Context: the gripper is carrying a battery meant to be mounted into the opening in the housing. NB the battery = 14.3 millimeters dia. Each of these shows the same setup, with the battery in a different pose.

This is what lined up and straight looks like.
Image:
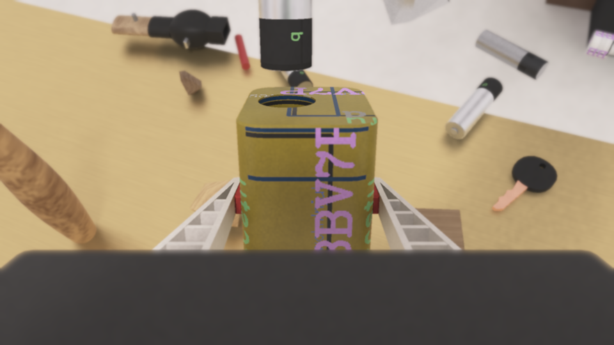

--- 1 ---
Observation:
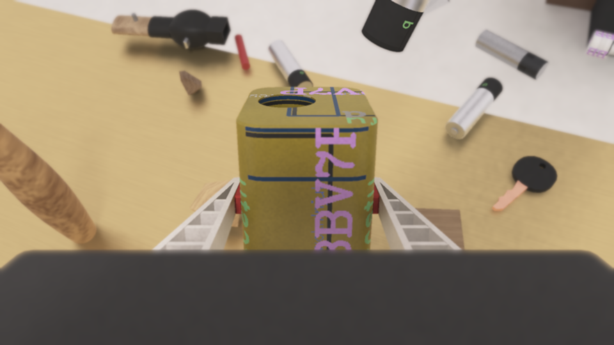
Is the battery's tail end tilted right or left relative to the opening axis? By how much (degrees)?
Right, 22°
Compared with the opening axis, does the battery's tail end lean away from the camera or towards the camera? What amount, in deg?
Towards, 13°
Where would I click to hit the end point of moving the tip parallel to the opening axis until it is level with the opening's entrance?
[379, 88]

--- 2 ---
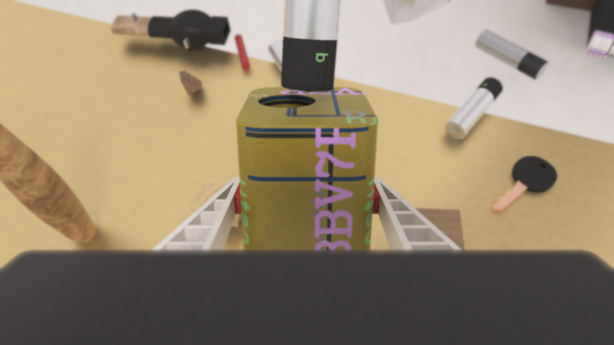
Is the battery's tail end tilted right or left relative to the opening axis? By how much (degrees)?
Right, 4°
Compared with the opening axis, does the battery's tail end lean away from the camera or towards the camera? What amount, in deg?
Away, 3°
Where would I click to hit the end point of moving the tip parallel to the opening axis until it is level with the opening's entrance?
[307, 104]
